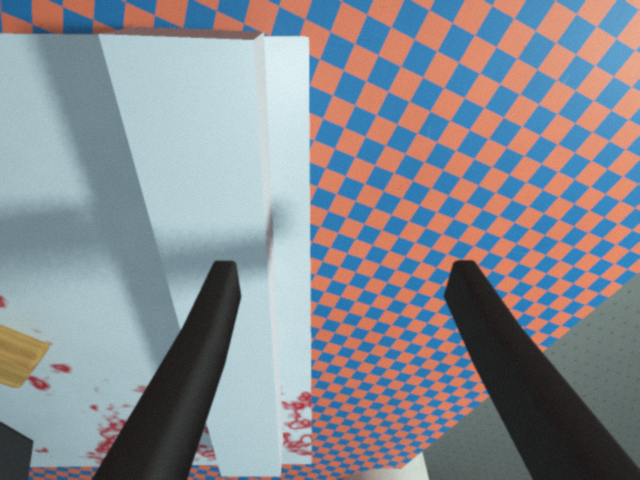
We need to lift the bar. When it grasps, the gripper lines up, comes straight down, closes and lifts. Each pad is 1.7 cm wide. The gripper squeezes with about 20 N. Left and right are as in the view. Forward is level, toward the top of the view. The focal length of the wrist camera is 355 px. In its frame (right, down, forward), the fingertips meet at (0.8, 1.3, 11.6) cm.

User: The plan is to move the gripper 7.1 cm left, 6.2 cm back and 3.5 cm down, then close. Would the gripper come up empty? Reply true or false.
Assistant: true

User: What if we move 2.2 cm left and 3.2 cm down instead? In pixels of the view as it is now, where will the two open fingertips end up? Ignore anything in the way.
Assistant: (197, 227) and (368, 227)

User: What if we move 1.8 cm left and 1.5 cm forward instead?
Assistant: (172, 244) and (398, 244)

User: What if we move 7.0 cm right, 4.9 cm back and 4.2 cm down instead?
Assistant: (406, 297) and (540, 296)

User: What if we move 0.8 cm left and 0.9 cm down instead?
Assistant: (221, 262) and (417, 262)

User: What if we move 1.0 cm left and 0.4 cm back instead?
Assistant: (209, 290) and (414, 290)

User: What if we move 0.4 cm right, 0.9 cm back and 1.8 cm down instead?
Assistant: (260, 267) and (438, 266)

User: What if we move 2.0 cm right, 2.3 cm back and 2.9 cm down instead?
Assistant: (303, 276) and (460, 275)
